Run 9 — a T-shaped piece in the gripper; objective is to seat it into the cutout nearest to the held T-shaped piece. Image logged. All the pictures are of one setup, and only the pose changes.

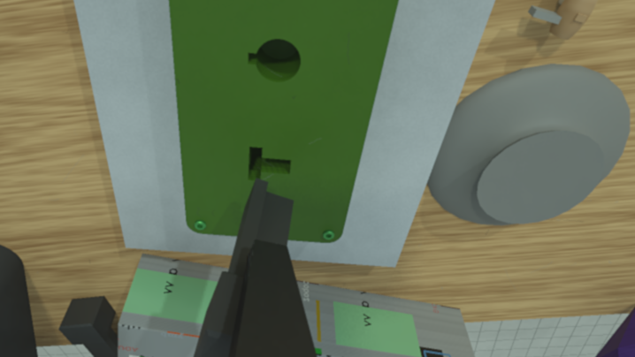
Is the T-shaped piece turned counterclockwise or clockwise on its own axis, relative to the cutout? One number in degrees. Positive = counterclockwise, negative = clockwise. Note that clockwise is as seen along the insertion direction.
-14

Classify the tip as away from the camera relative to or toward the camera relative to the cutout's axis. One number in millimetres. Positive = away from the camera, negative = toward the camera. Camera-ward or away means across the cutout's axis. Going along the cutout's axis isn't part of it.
4

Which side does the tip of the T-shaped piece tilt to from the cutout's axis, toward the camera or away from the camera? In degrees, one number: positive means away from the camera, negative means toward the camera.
-2

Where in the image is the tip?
[271, 197]

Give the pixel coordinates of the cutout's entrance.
[269, 165]

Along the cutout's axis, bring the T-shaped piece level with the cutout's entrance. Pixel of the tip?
[272, 175]

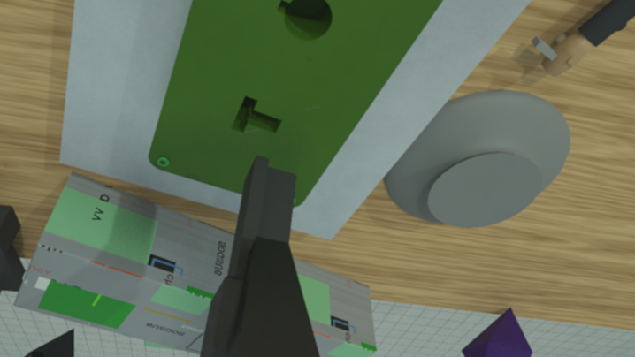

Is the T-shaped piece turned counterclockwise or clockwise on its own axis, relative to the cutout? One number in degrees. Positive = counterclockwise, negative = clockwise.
5

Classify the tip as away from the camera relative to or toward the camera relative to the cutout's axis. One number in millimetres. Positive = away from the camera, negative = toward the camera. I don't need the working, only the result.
5

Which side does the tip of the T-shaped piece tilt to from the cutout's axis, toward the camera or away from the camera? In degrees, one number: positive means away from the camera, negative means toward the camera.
-11

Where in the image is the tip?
[272, 172]

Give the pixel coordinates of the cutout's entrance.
[258, 120]

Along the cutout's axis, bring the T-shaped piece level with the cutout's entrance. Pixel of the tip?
[274, 134]

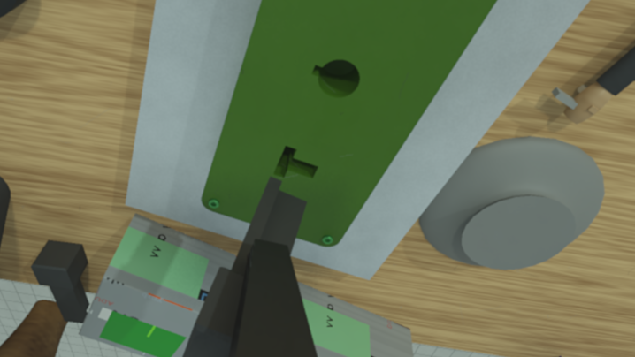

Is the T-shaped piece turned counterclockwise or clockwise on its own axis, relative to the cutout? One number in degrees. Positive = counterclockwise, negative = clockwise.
1

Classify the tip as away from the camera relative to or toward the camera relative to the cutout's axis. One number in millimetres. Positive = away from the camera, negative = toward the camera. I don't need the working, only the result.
-4

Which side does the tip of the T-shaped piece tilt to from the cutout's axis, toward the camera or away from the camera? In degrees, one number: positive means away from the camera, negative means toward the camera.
-3

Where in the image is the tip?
[284, 197]

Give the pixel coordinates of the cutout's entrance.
[297, 166]

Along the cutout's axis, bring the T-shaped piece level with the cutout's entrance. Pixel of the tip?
[291, 156]

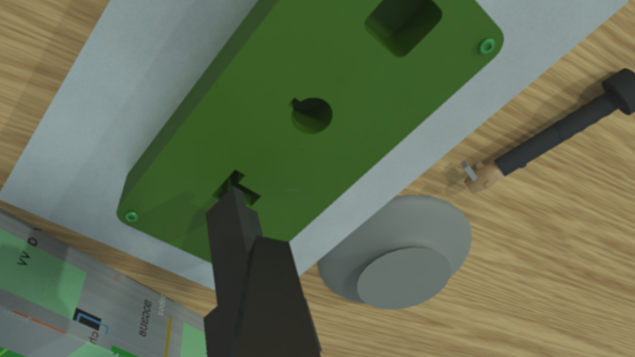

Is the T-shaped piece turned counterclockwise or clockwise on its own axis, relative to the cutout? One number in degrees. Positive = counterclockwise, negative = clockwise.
-4

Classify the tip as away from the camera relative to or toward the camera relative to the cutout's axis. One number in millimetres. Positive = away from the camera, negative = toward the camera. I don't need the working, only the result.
-1

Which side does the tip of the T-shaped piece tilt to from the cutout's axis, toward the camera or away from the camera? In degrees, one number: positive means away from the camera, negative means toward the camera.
-1

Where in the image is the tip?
[235, 207]

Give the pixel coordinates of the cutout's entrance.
[239, 192]

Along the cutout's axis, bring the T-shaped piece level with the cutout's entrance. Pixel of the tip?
[235, 190]
